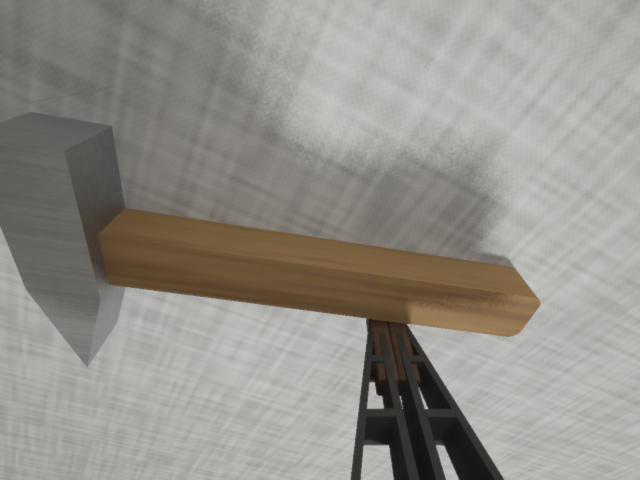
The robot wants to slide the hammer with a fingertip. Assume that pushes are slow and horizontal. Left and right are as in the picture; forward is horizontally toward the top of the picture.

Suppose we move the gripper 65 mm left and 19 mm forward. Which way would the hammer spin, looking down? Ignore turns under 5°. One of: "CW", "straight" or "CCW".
straight
